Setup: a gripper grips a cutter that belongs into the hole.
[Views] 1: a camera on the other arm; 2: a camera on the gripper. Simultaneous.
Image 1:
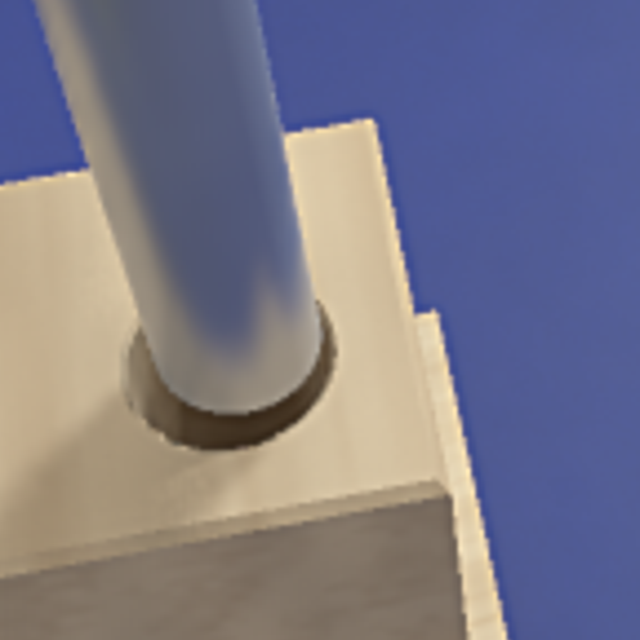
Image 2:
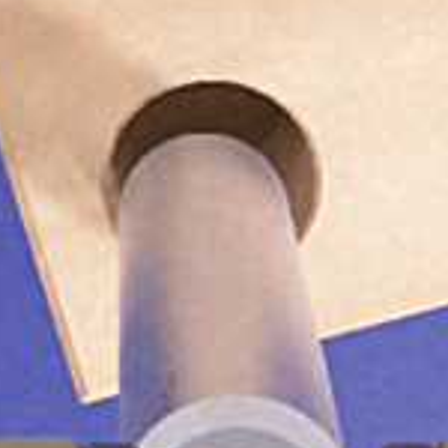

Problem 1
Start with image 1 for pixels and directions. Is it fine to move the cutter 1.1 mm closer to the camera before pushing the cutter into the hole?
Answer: Not yet. That move goes the wrong way. Move the cutter 1.1 mm farther from the camera. Then push it straight in.
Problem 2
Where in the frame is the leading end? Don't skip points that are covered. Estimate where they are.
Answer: (239, 349)
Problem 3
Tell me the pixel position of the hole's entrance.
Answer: (227, 357)
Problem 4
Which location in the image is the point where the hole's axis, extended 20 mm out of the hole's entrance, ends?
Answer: (178, 182)
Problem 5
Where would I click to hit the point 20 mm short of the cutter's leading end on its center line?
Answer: (192, 170)
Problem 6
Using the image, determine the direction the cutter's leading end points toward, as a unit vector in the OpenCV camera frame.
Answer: [0.07, 0.56, 0.83]
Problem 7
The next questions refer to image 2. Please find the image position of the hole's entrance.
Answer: (211, 183)
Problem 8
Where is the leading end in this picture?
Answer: (202, 210)
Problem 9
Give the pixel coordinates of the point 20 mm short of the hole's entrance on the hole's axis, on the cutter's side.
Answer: (223, 275)
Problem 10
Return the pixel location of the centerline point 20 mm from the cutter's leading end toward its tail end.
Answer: (213, 308)
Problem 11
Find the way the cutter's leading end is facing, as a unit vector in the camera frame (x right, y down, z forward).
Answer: [0.00, -0.30, 0.95]
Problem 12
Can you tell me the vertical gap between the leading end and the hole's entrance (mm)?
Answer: 2.2
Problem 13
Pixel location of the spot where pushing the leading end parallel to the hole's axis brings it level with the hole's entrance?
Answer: (201, 201)
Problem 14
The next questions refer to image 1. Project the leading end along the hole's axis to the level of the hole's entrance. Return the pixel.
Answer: (244, 366)
